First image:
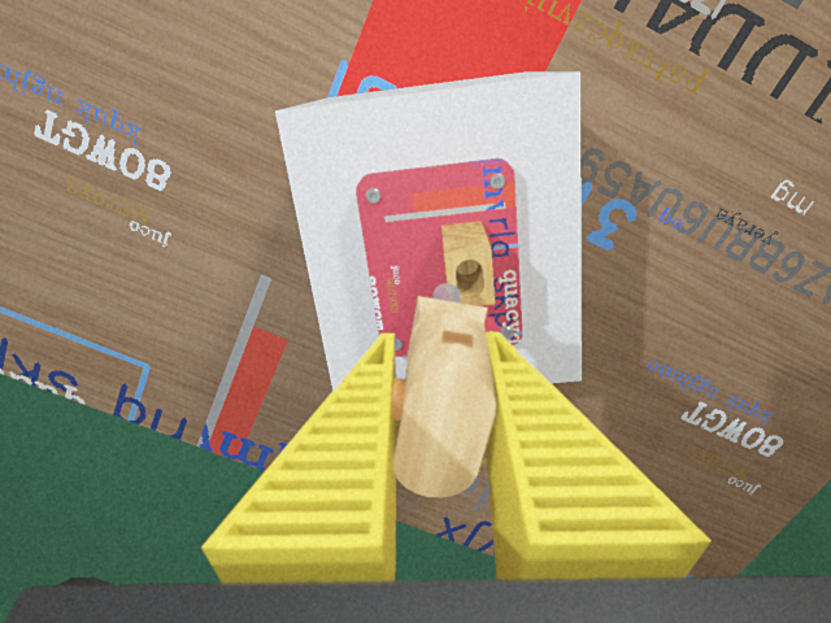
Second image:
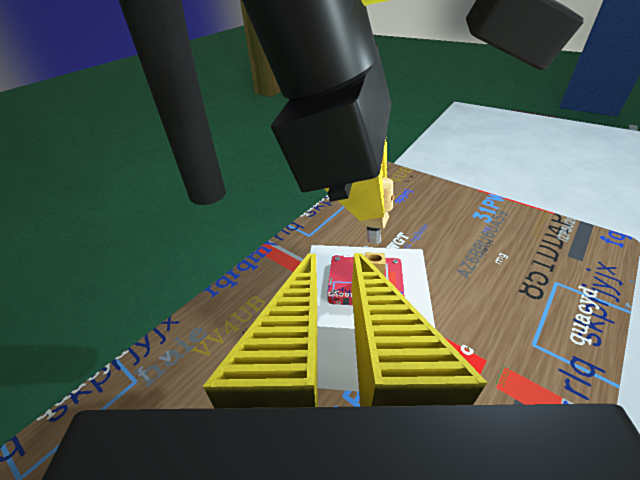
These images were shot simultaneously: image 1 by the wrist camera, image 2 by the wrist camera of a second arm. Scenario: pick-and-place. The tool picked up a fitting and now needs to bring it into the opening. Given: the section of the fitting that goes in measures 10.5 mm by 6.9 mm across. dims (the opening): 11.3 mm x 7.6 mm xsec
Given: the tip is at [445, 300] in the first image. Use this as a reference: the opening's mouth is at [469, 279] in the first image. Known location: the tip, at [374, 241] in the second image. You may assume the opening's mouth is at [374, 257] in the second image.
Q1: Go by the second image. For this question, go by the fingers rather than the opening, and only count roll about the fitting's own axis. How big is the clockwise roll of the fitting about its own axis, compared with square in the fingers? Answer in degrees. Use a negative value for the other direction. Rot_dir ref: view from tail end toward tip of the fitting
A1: 9.8

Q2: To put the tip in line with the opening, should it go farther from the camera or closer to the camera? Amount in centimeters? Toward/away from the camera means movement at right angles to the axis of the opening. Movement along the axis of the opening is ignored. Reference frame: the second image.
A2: 0.71 cm closer

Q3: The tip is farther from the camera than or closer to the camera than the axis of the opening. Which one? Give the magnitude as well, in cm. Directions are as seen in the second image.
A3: 0.71 cm farther

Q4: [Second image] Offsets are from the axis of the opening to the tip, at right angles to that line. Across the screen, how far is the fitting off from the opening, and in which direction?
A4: 1.6 mm to the left

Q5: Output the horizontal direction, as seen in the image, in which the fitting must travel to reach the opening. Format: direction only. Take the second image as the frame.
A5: right

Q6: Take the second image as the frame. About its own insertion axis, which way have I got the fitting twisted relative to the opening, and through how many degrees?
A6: Clockwise, through 15.9 degrees.

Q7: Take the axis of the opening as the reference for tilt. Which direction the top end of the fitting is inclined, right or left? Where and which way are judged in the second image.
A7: It is inclined to the left.

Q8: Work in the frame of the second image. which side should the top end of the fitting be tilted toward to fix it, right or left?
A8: right
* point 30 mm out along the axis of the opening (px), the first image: [479, 324]
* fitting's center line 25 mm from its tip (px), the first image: [444, 353]
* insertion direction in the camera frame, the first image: [0.02, -0.39, 0.92]
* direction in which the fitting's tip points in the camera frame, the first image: [0.06, -0.48, 0.88]
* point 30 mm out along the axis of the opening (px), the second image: [377, 228]
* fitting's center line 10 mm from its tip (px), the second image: [373, 231]
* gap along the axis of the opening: 1.11 cm
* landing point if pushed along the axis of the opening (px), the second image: [373, 251]
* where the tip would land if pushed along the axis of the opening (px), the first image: [444, 285]
